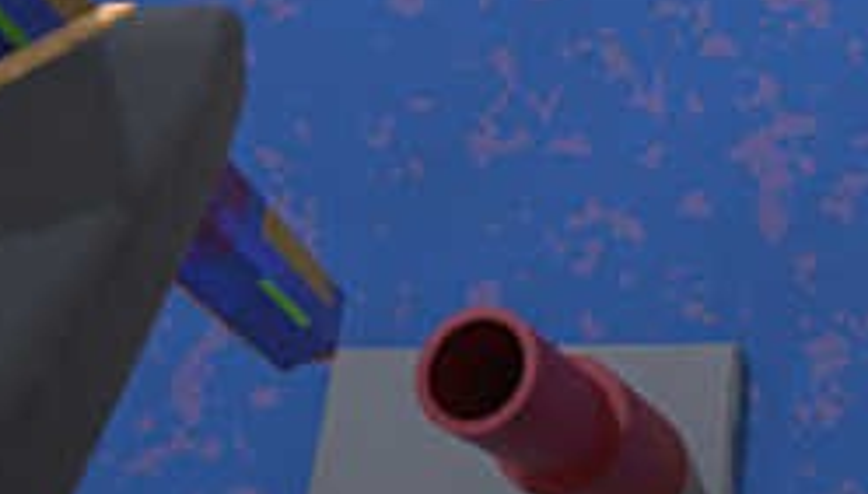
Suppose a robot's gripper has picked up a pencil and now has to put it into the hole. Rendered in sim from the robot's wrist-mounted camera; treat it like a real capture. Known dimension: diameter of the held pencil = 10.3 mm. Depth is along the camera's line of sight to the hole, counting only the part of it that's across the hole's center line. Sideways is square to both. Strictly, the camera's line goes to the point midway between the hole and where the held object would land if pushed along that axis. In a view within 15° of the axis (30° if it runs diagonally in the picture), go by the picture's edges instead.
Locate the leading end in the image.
(332, 355)

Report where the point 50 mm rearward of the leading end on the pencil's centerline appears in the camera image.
(194, 220)

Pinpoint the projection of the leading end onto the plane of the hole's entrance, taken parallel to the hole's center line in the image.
(337, 358)

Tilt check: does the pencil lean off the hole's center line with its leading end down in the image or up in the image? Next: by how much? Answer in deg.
down, 5 deg

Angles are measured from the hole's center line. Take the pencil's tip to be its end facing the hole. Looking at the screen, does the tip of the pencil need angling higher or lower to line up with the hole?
Higher

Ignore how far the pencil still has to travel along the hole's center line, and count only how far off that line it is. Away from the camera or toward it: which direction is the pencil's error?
Away from the camera.

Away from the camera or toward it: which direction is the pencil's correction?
Toward the camera.

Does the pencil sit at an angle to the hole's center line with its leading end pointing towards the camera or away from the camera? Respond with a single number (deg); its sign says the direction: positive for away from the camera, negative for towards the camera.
7

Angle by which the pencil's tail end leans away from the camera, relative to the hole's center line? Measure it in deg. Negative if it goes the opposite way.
-7
